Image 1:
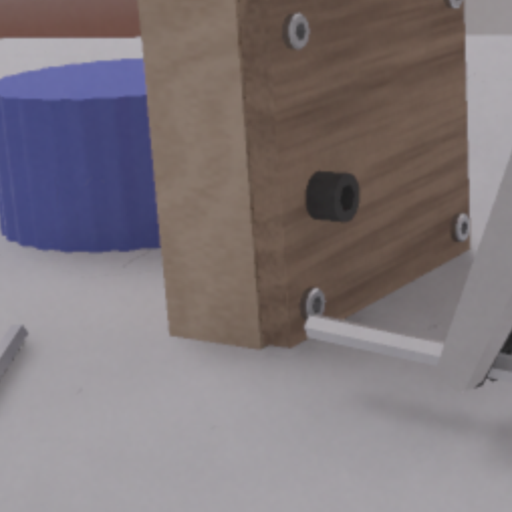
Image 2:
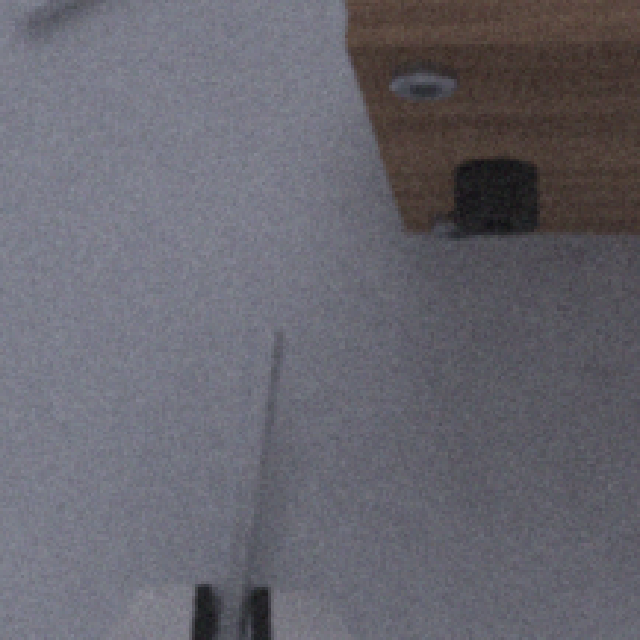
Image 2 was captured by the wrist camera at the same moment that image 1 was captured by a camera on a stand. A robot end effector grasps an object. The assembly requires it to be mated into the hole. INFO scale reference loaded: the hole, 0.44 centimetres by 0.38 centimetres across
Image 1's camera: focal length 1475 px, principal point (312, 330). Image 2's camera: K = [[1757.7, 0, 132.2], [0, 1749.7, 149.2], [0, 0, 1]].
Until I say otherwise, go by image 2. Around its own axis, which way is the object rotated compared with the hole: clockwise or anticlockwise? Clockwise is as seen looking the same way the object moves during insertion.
clockwise
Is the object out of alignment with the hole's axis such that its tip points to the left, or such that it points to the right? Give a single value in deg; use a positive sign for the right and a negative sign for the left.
5
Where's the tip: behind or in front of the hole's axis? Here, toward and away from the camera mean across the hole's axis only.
behind
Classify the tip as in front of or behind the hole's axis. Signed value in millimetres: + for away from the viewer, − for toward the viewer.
14.8
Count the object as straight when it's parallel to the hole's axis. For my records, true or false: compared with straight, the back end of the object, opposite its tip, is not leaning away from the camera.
False
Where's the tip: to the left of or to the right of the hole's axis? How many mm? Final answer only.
20.8 mm left
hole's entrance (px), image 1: (347, 197)
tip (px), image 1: (311, 325)
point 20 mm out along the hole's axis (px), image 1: (466, 208)
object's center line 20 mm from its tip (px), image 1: (432, 351)
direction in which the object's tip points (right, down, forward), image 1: [-0.79, -0.17, 0.58]
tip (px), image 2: (267, 327)
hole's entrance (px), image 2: (496, 225)
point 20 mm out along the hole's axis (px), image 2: (495, 448)
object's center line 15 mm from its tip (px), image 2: (248, 481)
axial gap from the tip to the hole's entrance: 6.9 mm
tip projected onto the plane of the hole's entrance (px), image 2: (270, 259)
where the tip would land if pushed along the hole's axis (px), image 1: (270, 319)
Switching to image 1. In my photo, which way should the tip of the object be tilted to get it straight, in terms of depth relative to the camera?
Toward the camera
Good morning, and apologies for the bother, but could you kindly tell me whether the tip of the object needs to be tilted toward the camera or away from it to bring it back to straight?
Toward
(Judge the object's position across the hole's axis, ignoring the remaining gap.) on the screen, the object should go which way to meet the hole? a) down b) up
b
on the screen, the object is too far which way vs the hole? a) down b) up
a
